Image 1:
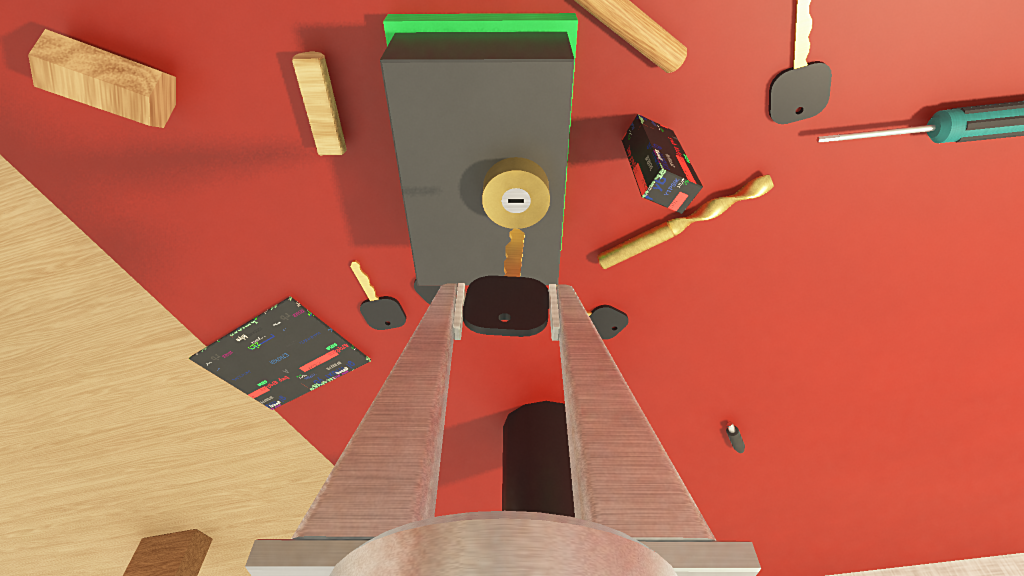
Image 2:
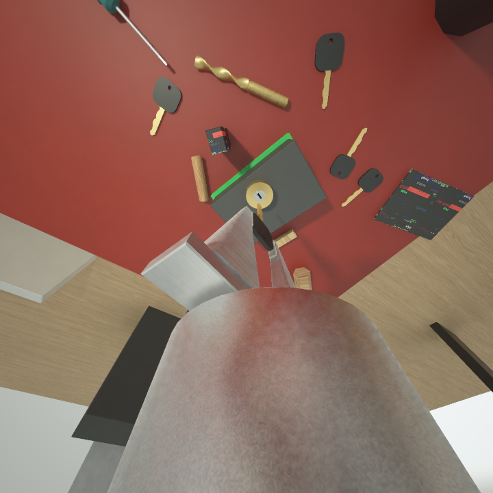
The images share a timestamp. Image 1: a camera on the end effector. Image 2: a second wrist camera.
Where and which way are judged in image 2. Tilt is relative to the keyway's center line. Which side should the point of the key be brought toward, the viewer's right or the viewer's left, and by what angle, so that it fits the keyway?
The viewer's left, 2°

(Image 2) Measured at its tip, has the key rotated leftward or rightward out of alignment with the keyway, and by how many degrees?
Rightward, 2°

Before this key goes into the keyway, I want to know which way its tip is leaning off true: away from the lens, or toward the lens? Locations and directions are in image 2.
Toward the lens

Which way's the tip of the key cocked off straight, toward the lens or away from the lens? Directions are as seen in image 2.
Toward

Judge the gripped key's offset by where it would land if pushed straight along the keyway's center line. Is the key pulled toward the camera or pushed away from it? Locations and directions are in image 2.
pushed
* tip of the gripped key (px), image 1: [516, 230]
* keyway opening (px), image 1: [516, 200]
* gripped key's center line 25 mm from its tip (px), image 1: [511, 265]
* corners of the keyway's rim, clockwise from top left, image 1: [508, 198], [524, 198], [524, 202], [508, 202]
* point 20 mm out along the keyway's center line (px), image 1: [516, 226]
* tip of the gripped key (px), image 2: [259, 204]
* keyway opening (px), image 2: [259, 196]
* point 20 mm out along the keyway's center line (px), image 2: [260, 201]
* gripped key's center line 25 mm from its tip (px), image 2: [260, 217]
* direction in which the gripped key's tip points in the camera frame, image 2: [0.02, -0.58, 0.82]
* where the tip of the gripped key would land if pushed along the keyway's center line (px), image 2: [258, 197]
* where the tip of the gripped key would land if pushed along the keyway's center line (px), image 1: [515, 197]
